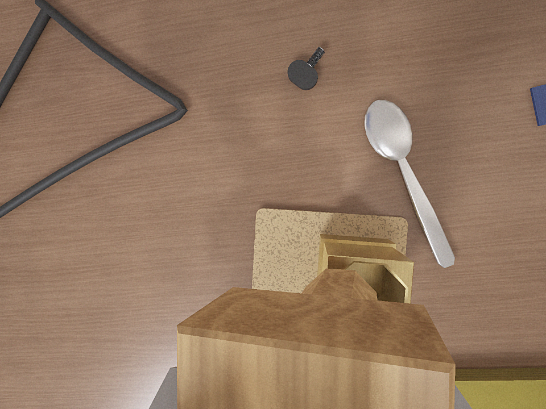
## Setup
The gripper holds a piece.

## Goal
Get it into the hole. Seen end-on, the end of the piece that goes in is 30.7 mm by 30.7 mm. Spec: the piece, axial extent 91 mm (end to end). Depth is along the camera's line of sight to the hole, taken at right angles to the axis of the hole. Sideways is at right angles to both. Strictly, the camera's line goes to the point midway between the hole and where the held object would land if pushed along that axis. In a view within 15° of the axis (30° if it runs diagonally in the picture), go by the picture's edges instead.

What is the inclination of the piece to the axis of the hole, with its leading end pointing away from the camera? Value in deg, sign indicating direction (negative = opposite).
4.5
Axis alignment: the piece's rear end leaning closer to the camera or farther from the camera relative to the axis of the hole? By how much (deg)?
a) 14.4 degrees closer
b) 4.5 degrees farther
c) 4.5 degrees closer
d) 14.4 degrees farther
c
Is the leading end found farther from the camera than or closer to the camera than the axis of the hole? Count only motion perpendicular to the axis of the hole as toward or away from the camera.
closer
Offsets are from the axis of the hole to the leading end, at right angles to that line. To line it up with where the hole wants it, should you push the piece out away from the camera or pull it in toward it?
Push out
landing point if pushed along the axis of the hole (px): (337, 294)
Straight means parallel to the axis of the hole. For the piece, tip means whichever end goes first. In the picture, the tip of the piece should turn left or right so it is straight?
left
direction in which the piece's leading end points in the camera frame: [0.29, -0.03, 0.96]
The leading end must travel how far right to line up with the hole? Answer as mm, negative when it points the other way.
12
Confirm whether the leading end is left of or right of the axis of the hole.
left
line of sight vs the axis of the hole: 21.0 degrees
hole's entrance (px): (367, 299)
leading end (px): (340, 303)
